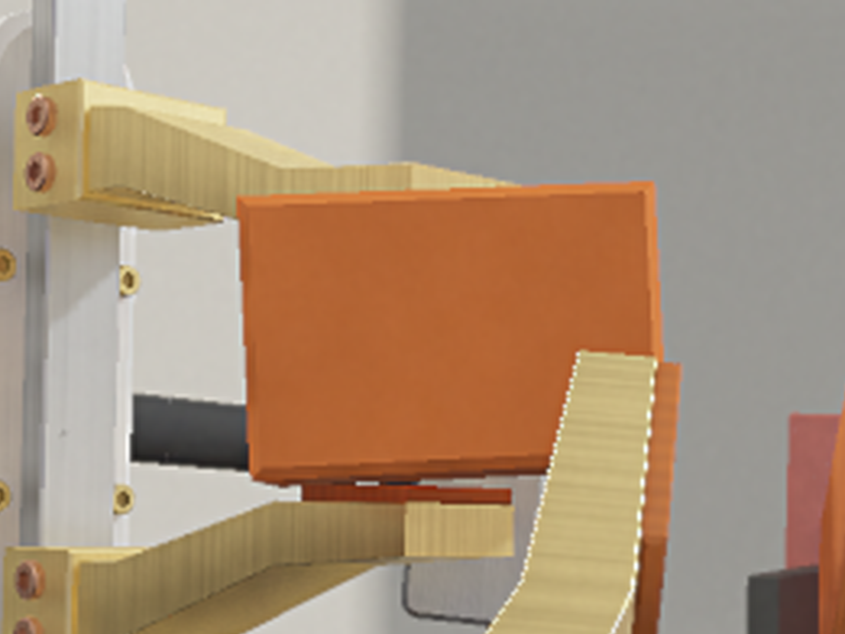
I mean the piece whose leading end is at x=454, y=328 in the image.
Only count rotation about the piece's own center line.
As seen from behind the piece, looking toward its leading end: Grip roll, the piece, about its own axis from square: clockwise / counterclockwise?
Clockwise
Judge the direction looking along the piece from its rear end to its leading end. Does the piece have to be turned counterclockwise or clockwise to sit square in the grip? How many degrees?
4.2° counterclockwise
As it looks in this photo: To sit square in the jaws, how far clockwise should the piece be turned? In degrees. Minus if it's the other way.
4.2
